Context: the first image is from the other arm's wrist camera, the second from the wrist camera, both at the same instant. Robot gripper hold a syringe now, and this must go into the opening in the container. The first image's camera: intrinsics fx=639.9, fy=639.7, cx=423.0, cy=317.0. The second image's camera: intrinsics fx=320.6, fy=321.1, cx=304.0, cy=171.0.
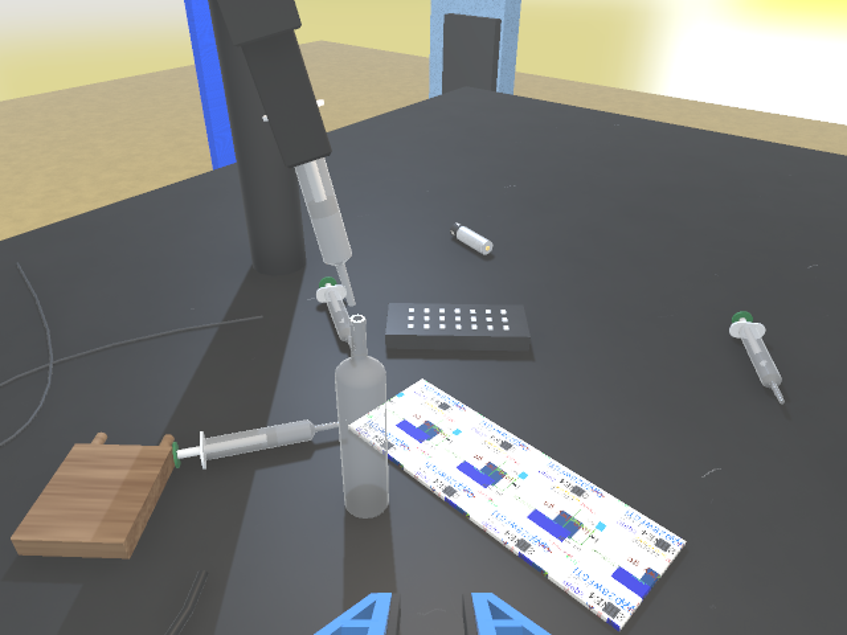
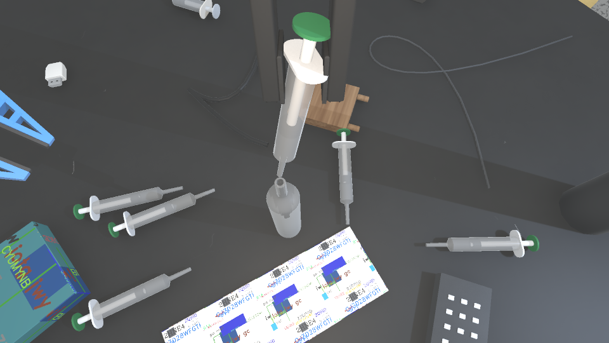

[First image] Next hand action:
Swing the syringe's upper end 12.4 deg right and 8.7 deg toward the camera, pivoting on its bottom. Move the syringe 2.0 mm right. Then slide it straight in.
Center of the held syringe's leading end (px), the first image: (352, 304)
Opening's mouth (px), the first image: (357, 318)
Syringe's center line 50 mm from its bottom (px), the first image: (320, 198)
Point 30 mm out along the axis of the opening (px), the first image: (354, 259)
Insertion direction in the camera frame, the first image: [-0.01, 0.84, 0.54]
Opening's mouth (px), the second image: (280, 182)
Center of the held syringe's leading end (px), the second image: (279, 175)
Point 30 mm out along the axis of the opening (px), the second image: (276, 163)
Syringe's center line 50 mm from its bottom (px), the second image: (291, 120)
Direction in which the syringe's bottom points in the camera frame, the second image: [-0.18, 0.54, 0.82]
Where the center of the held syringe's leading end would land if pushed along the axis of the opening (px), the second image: (280, 179)
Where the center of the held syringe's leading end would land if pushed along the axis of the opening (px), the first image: (352, 318)
